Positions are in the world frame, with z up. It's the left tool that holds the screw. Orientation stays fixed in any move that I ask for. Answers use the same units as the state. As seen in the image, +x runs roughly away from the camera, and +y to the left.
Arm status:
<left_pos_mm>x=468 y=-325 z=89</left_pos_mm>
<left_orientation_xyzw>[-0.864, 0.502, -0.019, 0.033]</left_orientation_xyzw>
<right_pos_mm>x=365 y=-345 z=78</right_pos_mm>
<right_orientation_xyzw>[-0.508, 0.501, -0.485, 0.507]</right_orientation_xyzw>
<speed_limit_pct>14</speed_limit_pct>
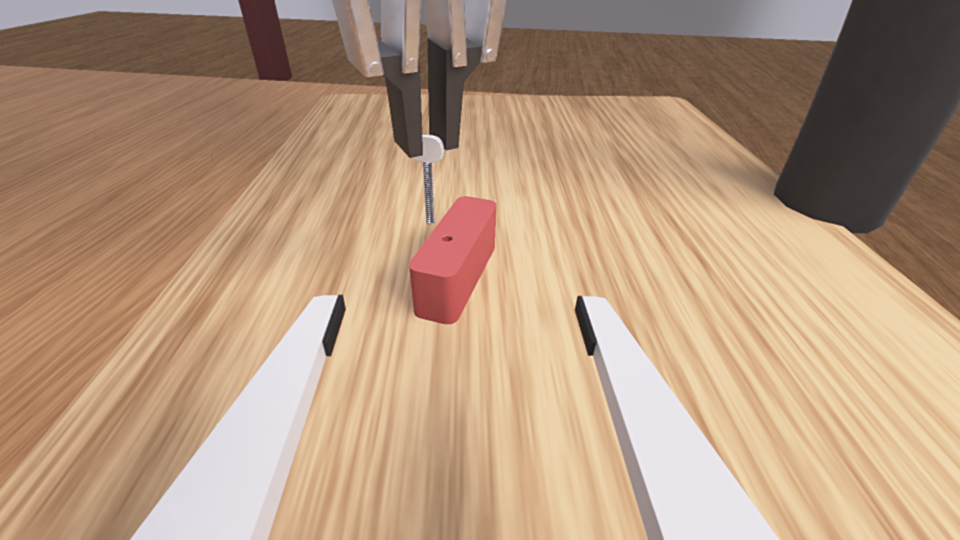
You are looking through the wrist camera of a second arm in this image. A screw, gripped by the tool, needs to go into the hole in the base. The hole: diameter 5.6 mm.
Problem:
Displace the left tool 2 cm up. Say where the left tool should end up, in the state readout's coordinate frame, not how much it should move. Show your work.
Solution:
Now at x=468 y=-325 z=89
Move by x=0 y=0 z=20
x: 468 + 0 = 468
y: -325 + 0 = -325
z: 89 + 20 = 109
So: x=468 y=-325 z=109
